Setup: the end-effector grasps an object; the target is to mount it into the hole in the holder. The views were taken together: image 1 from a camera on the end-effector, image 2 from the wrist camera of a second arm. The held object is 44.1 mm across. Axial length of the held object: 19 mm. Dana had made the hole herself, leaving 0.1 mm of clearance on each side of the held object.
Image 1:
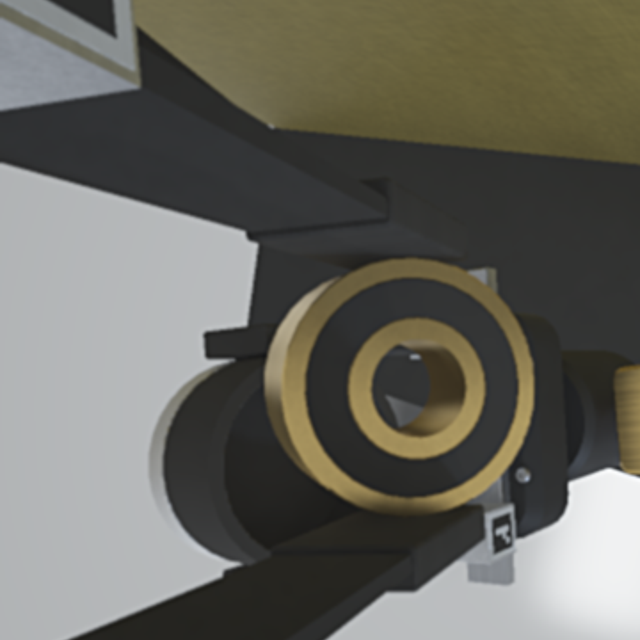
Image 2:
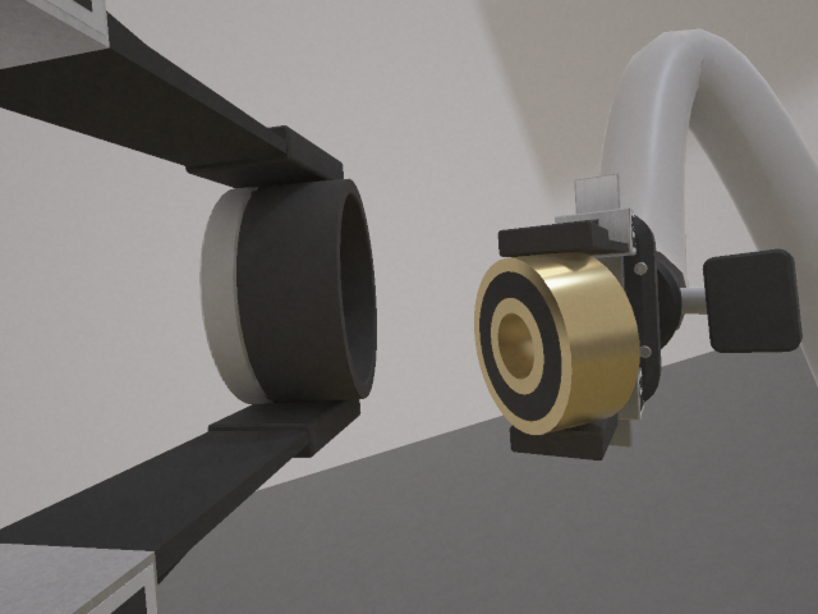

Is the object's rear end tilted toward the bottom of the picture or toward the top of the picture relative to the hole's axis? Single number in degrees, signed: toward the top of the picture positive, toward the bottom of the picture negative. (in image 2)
4

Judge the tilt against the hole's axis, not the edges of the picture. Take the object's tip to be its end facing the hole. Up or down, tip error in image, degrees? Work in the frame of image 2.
Down 4°

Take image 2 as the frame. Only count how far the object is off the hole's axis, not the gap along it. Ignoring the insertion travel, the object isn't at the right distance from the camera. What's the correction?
Bring it closer to the camera.

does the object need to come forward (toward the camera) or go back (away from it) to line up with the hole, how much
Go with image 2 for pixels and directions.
forward, 9 mm

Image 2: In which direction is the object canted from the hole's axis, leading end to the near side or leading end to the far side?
Near side
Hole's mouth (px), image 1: (317, 461)
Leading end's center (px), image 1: (388, 385)
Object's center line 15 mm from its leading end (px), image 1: (413, 388)
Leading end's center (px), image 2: (515, 346)
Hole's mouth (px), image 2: (360, 289)
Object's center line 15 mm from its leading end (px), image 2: (565, 337)
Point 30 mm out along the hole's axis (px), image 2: (487, 280)
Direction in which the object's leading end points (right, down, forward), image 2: [-0.94, 0.12, -0.33]
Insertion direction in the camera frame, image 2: [-1.00, 0.06, 0.07]
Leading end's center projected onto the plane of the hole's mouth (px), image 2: (370, 354)
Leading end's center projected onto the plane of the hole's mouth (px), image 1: (280, 392)

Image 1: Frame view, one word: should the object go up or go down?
down

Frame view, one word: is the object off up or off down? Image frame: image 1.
up

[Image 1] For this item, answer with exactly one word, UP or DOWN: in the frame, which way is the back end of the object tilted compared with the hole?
DOWN

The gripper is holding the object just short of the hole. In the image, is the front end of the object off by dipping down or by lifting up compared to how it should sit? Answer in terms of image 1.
up

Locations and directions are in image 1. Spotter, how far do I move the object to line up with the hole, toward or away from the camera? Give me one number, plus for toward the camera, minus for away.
-10 mm

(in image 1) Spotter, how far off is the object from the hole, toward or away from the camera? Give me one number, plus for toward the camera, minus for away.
+10 mm
